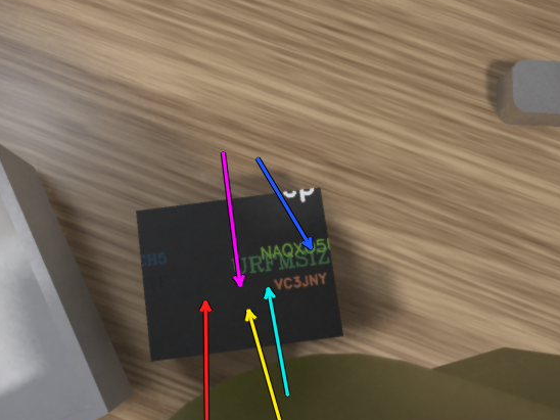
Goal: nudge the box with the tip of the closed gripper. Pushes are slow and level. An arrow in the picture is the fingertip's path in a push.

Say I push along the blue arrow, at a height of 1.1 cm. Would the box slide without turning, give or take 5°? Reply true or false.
false
